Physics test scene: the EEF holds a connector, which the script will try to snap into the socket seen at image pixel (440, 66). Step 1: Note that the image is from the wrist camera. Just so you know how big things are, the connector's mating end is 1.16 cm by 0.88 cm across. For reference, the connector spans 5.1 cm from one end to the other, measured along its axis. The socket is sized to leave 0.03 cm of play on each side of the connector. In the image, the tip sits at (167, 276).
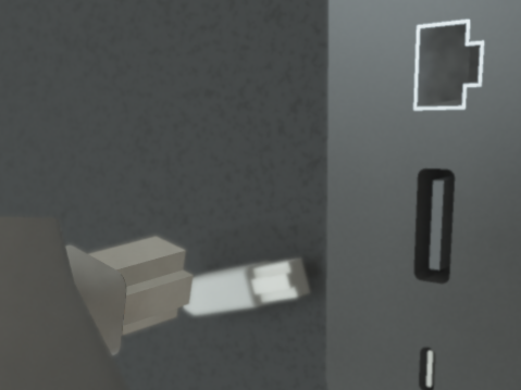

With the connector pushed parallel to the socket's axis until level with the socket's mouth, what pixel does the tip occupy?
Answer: (336, 225)

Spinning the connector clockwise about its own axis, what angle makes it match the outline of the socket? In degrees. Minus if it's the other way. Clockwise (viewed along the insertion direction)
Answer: -13

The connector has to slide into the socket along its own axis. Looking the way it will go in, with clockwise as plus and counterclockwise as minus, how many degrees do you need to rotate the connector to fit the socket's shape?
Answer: -13°

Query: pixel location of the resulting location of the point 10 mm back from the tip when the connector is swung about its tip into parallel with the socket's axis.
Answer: (119, 290)

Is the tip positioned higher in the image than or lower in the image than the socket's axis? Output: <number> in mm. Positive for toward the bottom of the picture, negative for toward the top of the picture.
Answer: +22

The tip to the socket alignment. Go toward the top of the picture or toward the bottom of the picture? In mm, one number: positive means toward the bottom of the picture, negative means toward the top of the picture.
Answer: -22

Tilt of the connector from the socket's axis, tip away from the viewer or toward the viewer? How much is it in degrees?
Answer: 0 degrees

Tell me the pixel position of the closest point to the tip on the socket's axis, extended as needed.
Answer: (255, 95)

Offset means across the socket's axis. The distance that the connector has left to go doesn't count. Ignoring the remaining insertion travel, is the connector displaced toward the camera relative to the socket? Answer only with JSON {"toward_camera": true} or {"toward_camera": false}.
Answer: {"toward_camera": false}

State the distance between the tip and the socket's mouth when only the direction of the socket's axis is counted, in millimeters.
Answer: 43 mm
